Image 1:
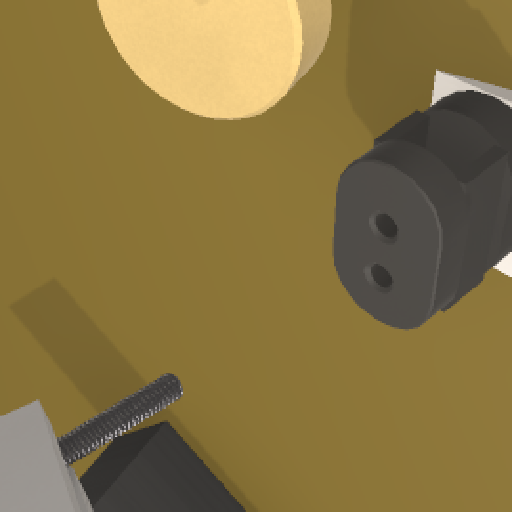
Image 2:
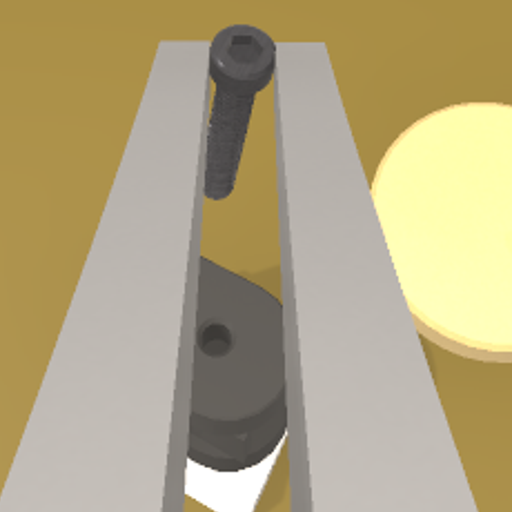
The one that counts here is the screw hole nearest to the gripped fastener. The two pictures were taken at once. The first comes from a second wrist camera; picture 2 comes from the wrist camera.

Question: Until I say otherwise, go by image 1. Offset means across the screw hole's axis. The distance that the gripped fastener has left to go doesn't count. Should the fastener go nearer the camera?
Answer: No
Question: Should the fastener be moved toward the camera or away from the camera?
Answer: away from the camera
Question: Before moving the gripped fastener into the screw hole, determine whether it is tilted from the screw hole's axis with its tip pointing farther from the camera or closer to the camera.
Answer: Farther
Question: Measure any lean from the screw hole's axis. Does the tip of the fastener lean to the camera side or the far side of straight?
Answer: It leans to the far side, by 4°.
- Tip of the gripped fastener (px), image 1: [174, 385]
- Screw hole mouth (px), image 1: [383, 227]
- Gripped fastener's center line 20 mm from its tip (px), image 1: [82, 440]
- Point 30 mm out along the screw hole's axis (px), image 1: [272, 311]
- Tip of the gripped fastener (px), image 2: [215, 184]
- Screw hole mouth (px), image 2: [216, 336]
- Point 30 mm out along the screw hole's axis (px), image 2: [214, 259]
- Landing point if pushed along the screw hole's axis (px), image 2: [219, 341]
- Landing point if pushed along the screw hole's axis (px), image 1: [386, 225]
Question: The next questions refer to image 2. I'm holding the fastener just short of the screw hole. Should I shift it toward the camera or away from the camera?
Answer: I should shift it away from the camera.
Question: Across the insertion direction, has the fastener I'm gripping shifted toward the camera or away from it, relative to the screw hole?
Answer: It has shifted toward the camera.
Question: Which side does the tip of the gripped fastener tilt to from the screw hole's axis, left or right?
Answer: Left
